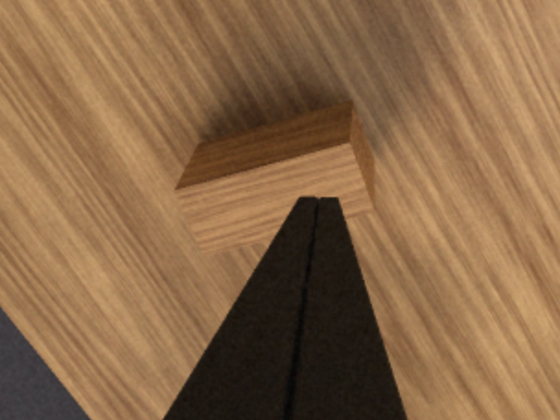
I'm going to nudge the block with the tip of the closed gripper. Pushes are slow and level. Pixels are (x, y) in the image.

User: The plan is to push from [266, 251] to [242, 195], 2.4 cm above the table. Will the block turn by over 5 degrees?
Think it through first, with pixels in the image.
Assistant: In the image, it goes mostly up.
The center of mass is at [281, 175].
The push's line passes left of the center of mass.
Pushing up, left of the center of mass, turns it clockwise.
Answer: Yes.
